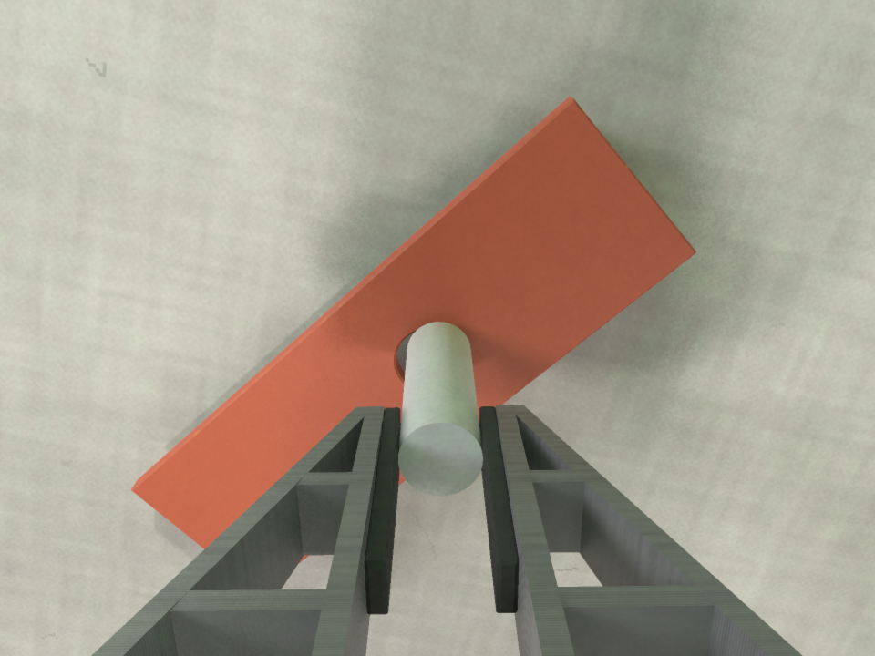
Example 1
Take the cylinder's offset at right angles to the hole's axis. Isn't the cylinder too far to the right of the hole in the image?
Yes
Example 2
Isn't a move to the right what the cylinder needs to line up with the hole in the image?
No
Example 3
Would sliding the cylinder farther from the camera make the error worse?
No
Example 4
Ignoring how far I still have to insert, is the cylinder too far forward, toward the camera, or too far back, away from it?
It's too far forward.
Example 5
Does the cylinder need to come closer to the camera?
No.
